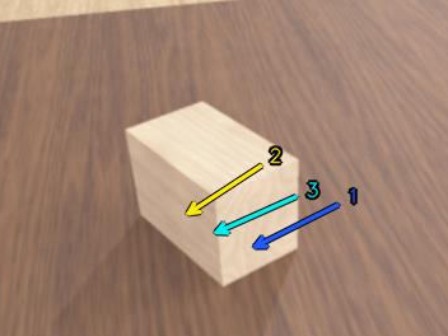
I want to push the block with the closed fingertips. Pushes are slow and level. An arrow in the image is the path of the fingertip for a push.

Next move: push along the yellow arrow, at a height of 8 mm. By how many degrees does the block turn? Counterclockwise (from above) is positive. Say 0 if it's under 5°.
29

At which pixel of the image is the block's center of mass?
(212, 189)

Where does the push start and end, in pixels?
From (260, 166) to (188, 213)
